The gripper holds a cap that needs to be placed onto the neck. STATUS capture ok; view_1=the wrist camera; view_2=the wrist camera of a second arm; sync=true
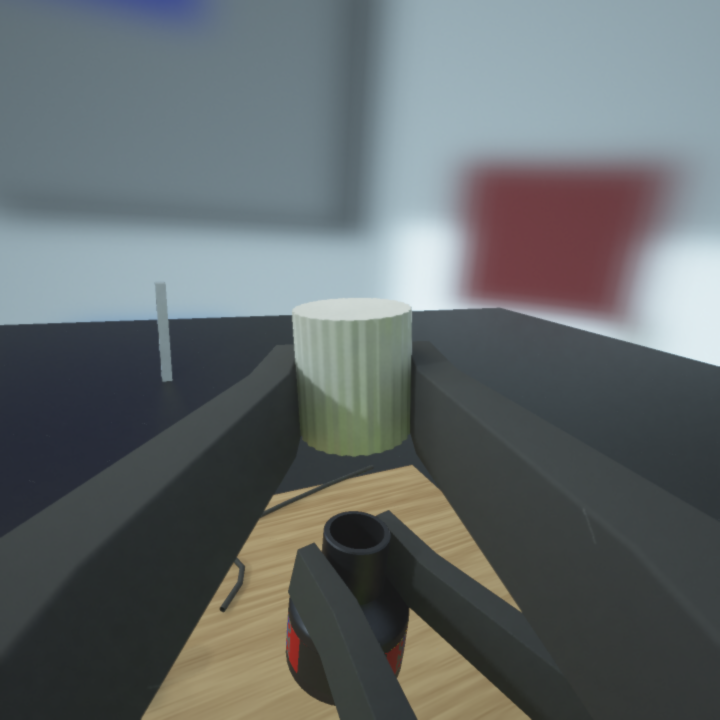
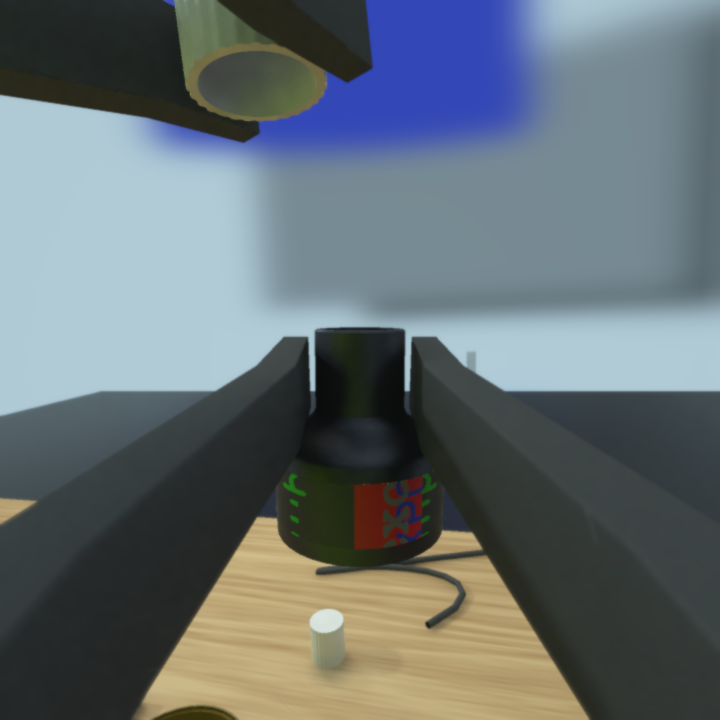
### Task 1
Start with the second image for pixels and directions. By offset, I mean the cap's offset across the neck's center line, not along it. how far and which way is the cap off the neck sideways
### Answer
20.9 mm left
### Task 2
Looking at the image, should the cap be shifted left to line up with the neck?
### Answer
No
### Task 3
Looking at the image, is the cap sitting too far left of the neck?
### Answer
Yes
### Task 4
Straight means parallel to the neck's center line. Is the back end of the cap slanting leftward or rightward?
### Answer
It slants leftward.
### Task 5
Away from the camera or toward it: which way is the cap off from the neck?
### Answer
toward
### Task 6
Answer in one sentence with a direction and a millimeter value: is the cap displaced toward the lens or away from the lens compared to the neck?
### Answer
It is displaced 14.2 mm toward the lens.
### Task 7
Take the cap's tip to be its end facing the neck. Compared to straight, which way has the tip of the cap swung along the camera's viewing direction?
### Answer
Toward the camera
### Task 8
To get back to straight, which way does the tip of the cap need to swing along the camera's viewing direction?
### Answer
Away from the camera
